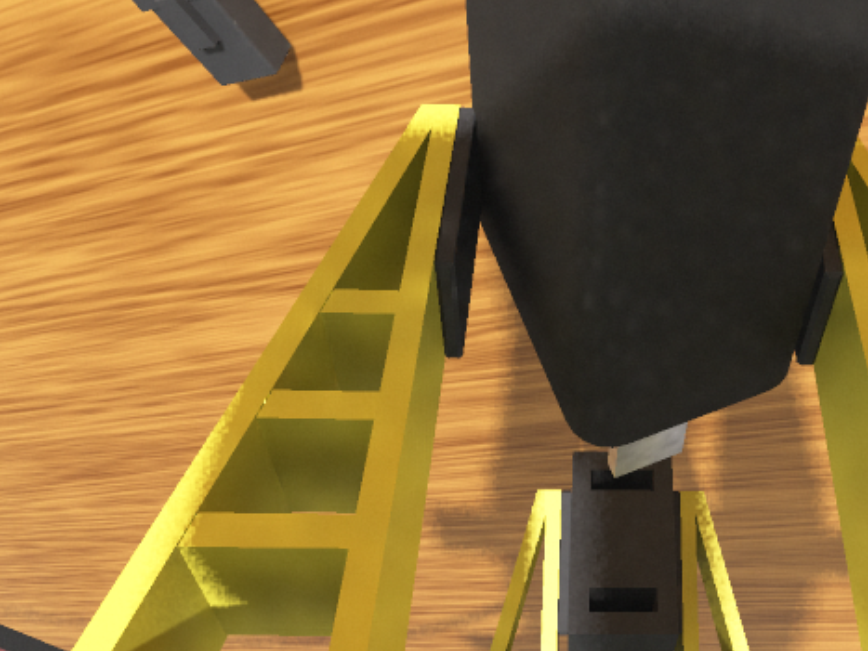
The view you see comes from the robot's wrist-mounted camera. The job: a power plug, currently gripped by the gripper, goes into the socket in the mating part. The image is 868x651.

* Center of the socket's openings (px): (622,537)
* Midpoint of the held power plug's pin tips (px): (615,398)
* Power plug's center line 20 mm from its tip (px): (628,255)
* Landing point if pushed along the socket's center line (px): (606,513)
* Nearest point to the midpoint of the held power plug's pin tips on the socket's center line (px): (635,425)

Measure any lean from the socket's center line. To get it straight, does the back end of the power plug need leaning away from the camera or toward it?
Toward the camera

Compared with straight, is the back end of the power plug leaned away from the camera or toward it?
Away from the camera

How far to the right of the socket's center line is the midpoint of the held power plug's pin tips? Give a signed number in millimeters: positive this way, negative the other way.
-2.0

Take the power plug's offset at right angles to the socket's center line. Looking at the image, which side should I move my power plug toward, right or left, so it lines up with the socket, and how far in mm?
Right, 2.0 mm

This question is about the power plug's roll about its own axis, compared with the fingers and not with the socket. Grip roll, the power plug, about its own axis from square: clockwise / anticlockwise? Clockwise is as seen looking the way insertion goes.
Anticlockwise

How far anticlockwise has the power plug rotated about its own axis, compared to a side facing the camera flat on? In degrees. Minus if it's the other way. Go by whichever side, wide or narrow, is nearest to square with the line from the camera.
28

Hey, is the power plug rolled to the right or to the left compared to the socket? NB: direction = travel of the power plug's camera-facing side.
Right

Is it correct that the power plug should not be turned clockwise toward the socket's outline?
No

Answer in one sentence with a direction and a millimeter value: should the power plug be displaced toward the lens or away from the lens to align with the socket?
It should be displaced 2.4 mm toward the lens.
